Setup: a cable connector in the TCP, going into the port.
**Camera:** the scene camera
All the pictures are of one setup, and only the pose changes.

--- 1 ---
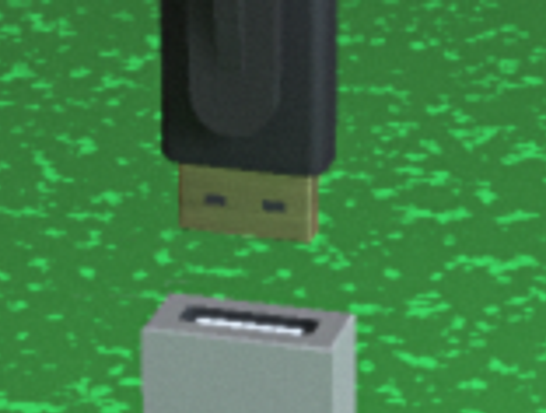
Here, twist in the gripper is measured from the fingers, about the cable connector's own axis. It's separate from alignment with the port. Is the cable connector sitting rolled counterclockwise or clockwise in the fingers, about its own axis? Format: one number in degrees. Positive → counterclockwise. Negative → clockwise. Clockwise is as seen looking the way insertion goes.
0.0
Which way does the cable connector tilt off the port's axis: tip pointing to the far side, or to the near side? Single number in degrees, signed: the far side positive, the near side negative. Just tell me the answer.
0.0
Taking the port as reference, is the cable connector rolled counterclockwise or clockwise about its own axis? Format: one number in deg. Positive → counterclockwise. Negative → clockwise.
0.0
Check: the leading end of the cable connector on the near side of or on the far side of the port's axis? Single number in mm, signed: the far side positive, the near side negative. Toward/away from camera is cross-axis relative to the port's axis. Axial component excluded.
0.0
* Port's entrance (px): (249,320)

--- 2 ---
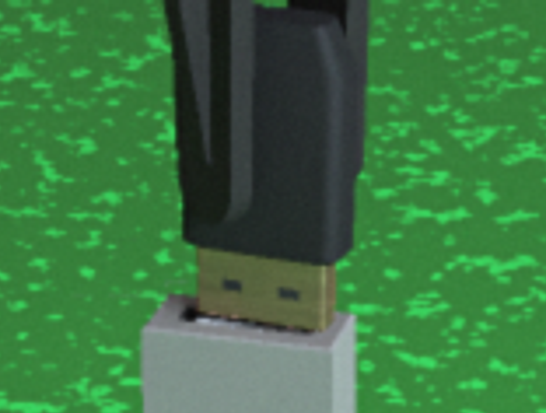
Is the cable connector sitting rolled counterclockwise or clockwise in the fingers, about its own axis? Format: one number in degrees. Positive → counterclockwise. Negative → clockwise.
29.4
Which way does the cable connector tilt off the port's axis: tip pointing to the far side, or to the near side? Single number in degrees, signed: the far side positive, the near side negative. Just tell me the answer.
-2.8
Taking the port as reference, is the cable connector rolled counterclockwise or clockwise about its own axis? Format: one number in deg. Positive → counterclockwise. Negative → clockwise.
-6.0
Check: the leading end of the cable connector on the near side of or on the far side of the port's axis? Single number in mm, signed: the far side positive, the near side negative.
-0.8
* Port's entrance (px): (249,320)

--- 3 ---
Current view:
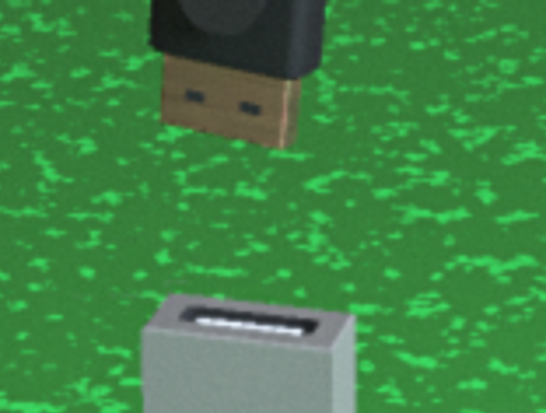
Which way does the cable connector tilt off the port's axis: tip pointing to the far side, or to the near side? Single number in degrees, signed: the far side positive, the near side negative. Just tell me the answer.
-5.0
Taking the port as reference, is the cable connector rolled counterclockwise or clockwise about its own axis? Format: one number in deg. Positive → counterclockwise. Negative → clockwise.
-9.7
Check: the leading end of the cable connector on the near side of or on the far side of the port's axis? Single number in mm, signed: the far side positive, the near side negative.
3.5
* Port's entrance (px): (249,320)

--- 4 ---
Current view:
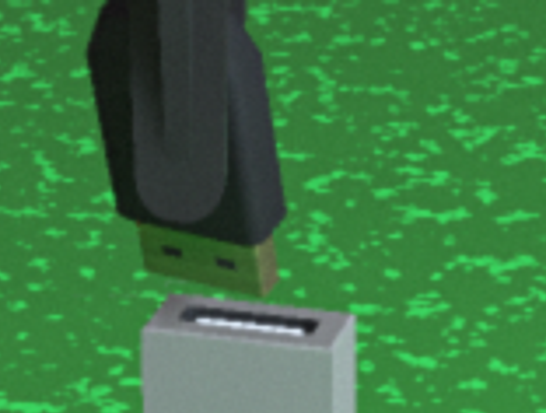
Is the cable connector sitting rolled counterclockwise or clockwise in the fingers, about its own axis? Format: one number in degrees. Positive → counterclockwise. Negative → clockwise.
-23.7
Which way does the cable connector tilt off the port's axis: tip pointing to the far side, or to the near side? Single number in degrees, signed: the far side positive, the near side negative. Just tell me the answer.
14.9
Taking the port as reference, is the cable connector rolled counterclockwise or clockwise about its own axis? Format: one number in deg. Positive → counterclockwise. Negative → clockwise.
-13.7
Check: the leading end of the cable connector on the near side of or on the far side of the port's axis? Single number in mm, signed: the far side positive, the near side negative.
-4.5
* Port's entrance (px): (249,320)
